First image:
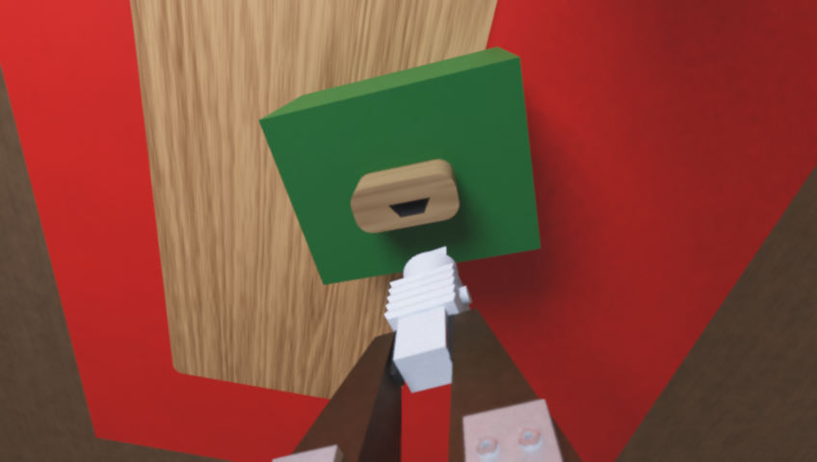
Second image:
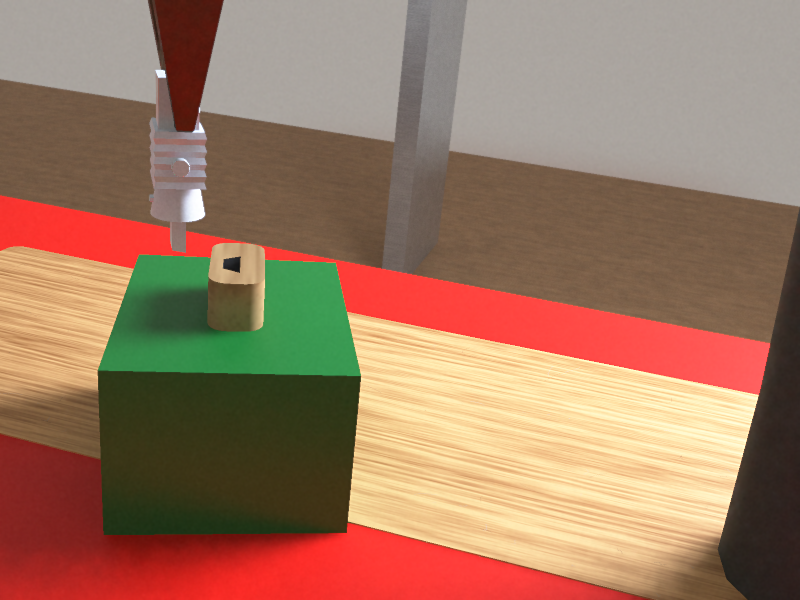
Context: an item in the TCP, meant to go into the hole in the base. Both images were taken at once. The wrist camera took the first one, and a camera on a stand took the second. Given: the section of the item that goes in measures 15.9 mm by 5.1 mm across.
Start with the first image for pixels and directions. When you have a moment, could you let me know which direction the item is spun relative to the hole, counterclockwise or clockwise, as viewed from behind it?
Counterclockwise
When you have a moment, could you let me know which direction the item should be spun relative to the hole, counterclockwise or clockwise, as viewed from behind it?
Clockwise
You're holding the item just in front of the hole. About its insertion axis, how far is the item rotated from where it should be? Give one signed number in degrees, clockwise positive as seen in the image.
-9°
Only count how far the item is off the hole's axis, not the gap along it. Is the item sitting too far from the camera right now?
Yes
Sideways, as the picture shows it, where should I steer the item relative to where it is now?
Further left
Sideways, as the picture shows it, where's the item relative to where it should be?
Too far right
